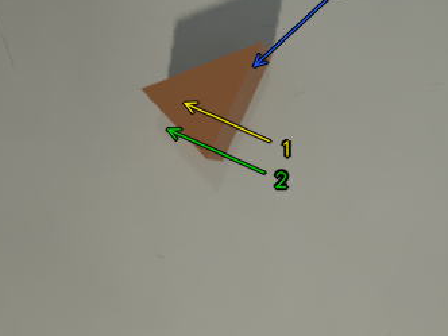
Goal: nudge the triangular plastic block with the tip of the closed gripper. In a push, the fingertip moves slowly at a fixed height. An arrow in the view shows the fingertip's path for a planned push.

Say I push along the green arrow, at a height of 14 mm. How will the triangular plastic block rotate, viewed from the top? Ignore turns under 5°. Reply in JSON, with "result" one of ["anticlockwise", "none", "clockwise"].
{"result": "clockwise"}
